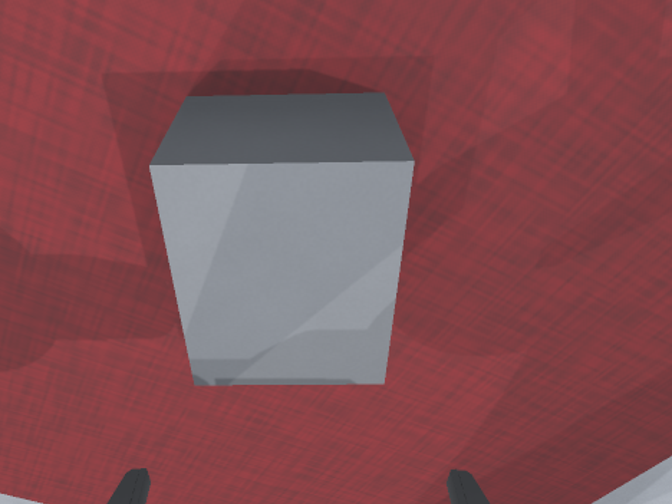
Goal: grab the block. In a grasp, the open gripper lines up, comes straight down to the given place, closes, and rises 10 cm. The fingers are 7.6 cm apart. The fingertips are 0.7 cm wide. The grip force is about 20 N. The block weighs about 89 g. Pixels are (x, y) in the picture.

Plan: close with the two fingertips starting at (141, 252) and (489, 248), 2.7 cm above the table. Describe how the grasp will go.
It's held firmly, and lifts cleanly.
